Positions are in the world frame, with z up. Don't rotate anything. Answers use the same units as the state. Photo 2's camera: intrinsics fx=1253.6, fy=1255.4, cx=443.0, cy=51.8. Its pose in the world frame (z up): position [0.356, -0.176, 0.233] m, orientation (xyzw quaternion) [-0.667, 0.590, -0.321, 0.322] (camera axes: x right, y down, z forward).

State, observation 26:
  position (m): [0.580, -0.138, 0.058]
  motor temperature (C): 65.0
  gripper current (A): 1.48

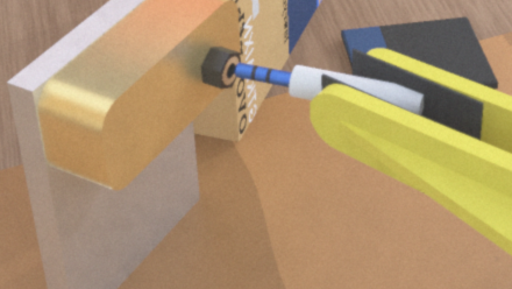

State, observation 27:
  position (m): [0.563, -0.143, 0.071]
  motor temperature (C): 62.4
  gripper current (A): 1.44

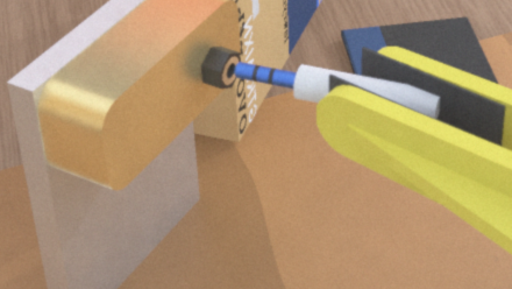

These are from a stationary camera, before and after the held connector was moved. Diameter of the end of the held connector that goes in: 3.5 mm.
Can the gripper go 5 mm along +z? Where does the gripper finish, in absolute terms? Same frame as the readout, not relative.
[0.563, -0.143, 0.076]

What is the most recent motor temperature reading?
62.4 C

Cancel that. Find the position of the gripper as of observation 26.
[0.580, -0.138, 0.058]
